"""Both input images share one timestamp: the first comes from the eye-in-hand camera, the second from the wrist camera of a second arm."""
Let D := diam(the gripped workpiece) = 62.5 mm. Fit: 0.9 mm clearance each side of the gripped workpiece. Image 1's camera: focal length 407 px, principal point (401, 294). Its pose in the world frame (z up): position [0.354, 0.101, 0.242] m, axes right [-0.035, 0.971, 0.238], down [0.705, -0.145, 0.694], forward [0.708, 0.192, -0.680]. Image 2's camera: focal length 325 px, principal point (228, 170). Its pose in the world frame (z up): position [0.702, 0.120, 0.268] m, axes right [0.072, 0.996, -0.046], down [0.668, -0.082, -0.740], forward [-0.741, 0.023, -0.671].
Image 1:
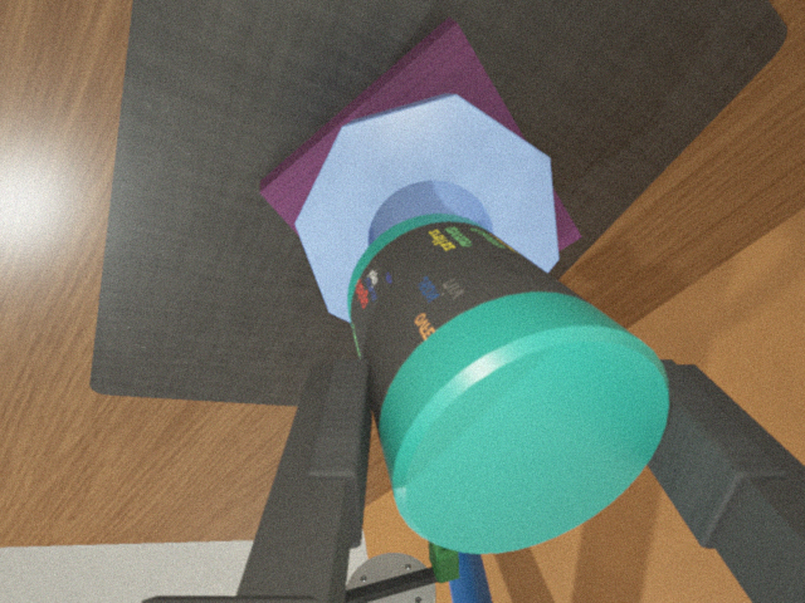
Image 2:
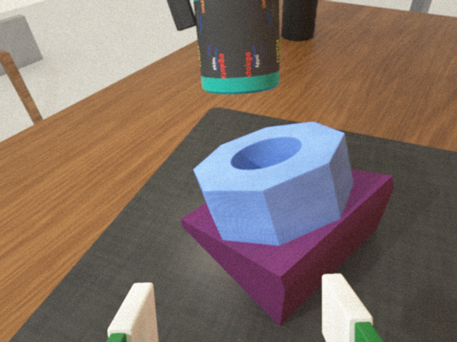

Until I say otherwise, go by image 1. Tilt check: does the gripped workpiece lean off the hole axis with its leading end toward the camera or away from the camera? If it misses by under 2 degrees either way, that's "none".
toward
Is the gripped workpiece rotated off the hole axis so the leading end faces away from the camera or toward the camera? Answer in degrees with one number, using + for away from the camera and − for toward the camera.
-3
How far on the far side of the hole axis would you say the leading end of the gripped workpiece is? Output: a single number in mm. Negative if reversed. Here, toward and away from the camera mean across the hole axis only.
-3
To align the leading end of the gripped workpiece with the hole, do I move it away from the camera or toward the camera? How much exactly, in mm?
3 mm away
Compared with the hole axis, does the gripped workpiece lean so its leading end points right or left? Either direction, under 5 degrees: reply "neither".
left
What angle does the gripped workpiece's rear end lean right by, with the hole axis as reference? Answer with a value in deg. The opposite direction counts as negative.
13
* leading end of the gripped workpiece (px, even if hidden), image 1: (429, 293)
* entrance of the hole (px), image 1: (430, 244)
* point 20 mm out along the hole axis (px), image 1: (433, 258)
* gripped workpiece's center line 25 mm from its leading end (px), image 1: (452, 327)
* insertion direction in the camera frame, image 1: [0.00, -0.45, 0.89]
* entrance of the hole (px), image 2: (265, 152)
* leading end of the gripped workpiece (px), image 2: (240, 87)
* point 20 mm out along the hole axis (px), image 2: (259, 131)
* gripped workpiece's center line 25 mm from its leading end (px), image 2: (239, 54)
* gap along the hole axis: 60 mm
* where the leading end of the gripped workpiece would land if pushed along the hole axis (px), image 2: (260, 152)
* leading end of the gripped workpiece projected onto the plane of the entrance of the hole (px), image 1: (422, 240)
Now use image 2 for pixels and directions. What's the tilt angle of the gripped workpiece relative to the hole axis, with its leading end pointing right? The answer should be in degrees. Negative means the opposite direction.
-13
